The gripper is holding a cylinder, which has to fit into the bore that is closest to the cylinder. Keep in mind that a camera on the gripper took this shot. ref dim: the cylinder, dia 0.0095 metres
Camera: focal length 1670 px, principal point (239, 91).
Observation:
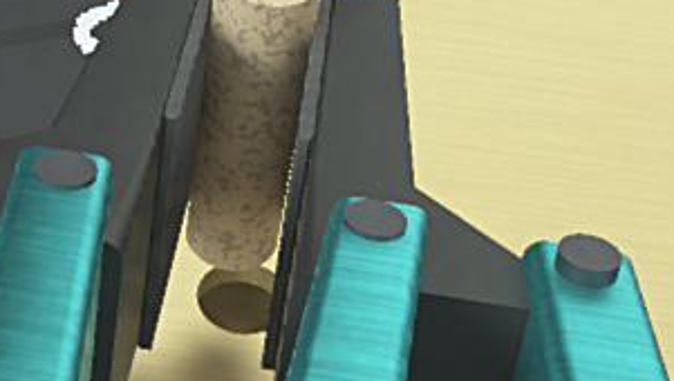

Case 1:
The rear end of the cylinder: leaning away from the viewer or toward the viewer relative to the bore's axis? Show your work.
If it were straight, the cylinder would be seen about 41° from end-on
It's seen about 43° from end-on
Its rear end leans 43 - 41 = 2° away from the viewer, so its leading end points toward the viewer
Answer: Away
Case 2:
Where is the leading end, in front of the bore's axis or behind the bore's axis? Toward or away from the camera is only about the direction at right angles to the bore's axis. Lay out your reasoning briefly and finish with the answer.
Leading end at (231, 235), bore at (242, 297)
Gap along the axis ≈ 11.0 mm
Pushed straight in, it lands at (223, 302)
Its miss has a component of 8.0 px toward the viewer
Scale that way ≈ 7.37 px/mm
Offset = 8.0 / 7.37 = 1.1 mm
Answer: In front
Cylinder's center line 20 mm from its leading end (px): (252, 91)
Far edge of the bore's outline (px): (247, 261)
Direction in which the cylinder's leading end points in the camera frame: [-0.10, 0.73, 0.67]
